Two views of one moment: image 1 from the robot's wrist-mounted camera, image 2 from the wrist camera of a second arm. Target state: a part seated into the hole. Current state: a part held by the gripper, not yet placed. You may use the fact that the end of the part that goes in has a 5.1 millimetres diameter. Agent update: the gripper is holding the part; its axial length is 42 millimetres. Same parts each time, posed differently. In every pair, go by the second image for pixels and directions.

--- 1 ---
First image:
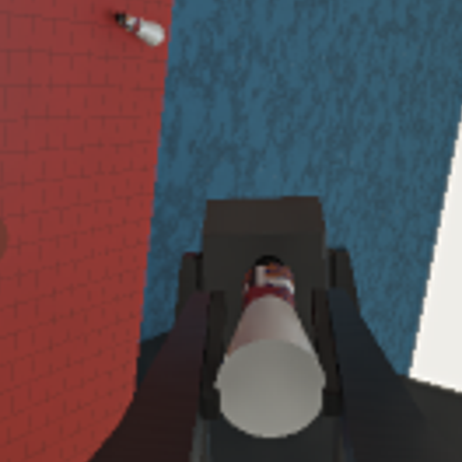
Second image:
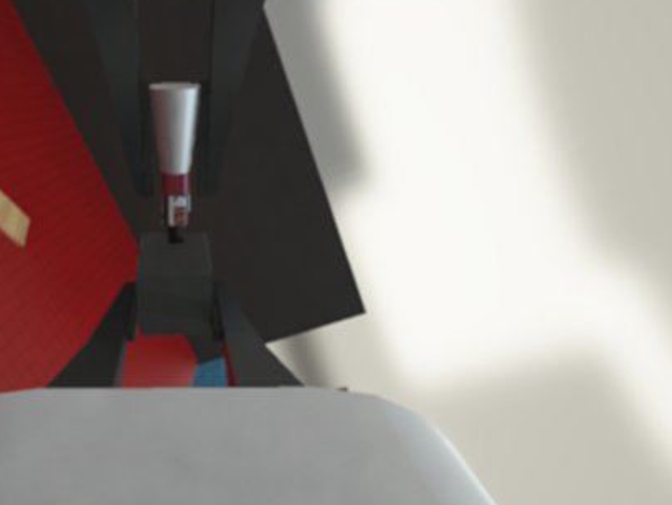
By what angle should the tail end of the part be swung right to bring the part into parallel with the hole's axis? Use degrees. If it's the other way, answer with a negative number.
0

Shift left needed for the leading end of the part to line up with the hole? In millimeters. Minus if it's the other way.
0

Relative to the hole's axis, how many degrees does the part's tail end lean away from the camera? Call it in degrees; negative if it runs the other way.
0
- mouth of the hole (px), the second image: (175, 240)
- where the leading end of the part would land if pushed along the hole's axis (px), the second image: (175, 240)

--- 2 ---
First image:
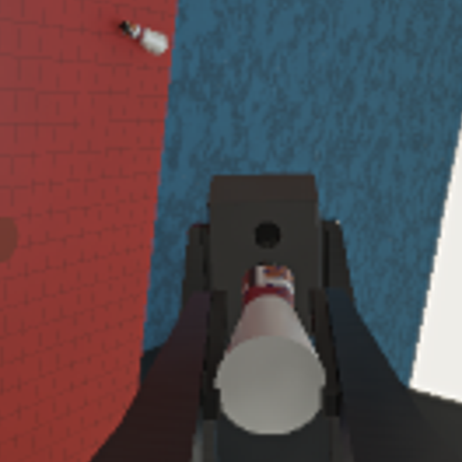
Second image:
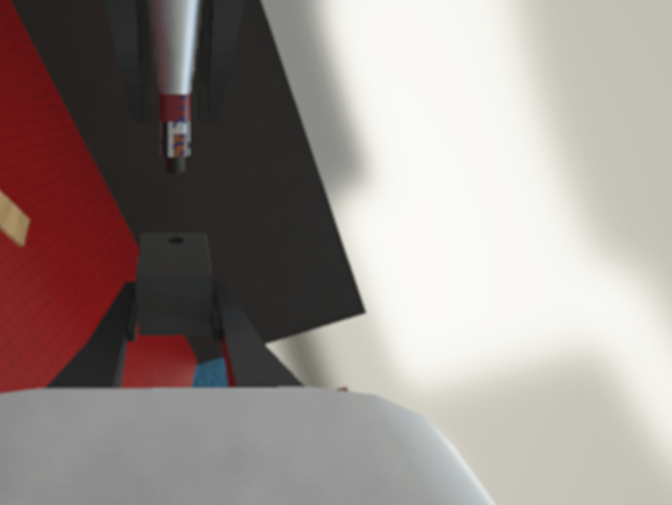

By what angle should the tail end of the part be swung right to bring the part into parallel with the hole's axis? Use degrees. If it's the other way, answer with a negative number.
0

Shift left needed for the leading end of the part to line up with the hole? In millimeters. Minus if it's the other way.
0

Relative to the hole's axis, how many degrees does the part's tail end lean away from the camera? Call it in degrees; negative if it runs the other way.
0
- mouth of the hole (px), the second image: (175, 240)
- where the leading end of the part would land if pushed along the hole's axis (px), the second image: (175, 240)

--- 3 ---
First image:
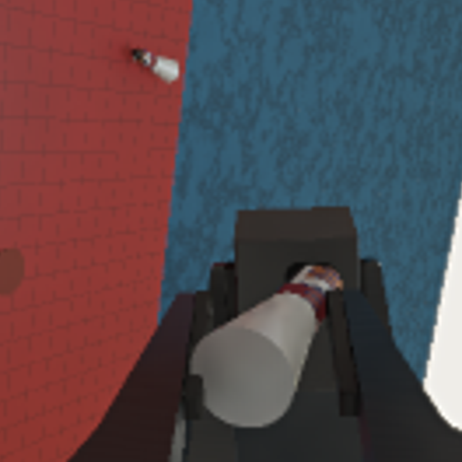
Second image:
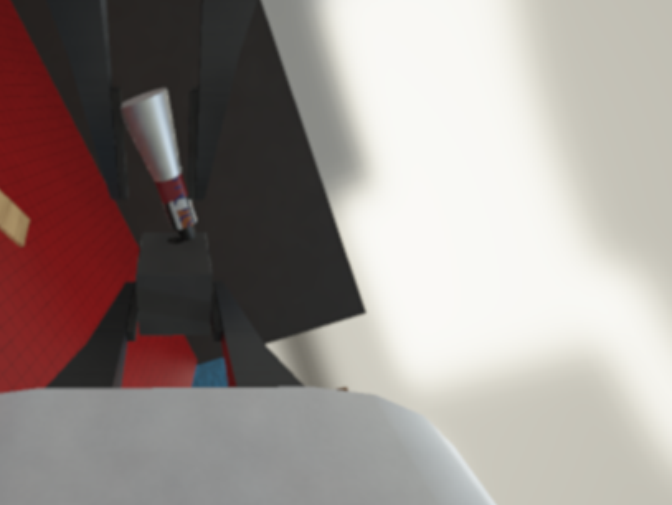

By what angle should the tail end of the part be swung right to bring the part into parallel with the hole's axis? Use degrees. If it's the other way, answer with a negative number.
18

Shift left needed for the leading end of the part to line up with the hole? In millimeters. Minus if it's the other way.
4

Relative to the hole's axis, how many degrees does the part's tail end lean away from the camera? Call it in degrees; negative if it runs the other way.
-1
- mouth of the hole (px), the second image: (175, 240)
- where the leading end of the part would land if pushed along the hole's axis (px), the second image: (188, 239)

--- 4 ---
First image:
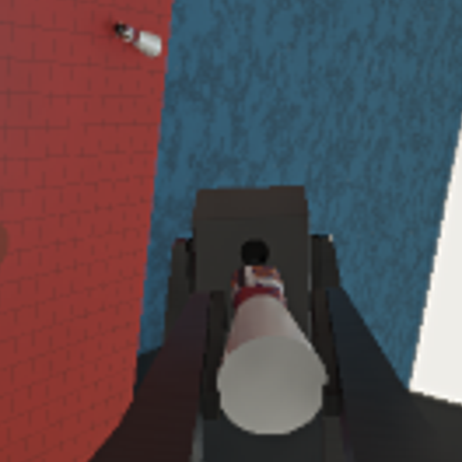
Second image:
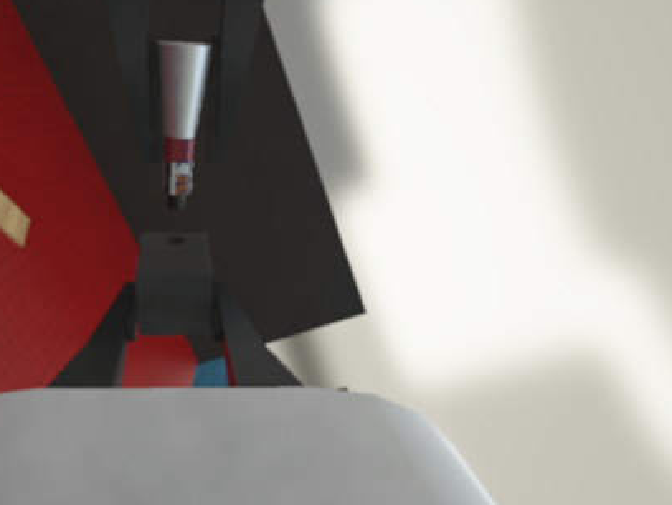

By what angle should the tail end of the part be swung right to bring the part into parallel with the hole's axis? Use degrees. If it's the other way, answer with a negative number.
-3

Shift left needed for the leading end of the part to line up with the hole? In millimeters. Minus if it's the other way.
0

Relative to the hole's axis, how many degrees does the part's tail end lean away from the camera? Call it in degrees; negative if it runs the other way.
0
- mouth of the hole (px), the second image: (175, 240)
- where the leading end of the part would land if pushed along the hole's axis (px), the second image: (175, 240)

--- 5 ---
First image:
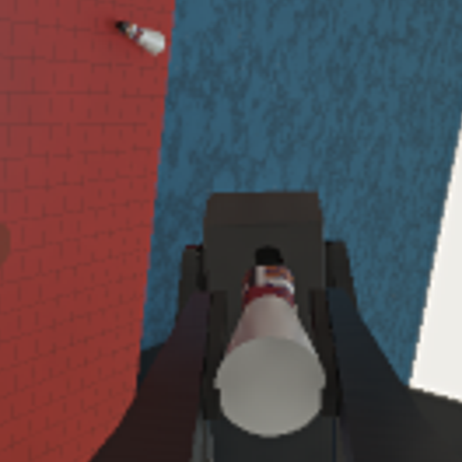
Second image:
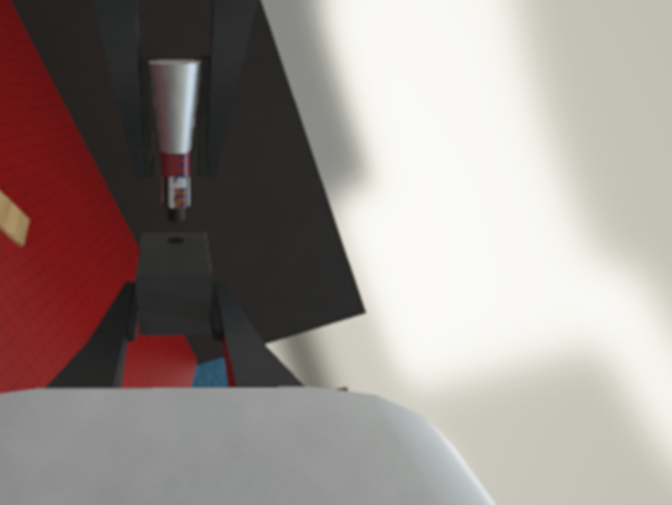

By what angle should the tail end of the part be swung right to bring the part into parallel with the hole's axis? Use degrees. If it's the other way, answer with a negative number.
0

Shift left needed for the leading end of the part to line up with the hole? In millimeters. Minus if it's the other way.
0

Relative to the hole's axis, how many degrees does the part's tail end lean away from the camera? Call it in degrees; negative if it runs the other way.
0
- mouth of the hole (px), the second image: (175, 240)
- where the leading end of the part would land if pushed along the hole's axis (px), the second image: (175, 240)

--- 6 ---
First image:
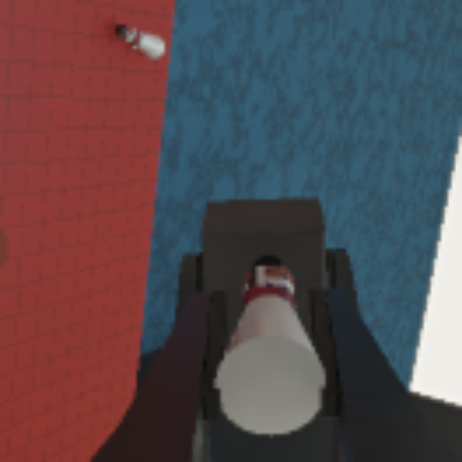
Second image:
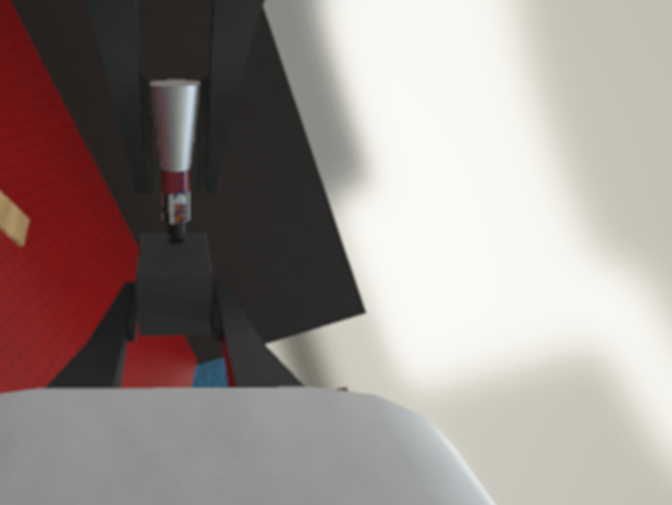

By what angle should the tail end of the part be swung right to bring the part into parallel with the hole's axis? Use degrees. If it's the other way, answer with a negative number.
0

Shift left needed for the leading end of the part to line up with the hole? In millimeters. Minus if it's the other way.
0

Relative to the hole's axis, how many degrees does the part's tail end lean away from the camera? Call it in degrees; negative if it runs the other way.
0
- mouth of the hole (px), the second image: (175, 240)
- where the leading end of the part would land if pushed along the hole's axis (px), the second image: (175, 240)
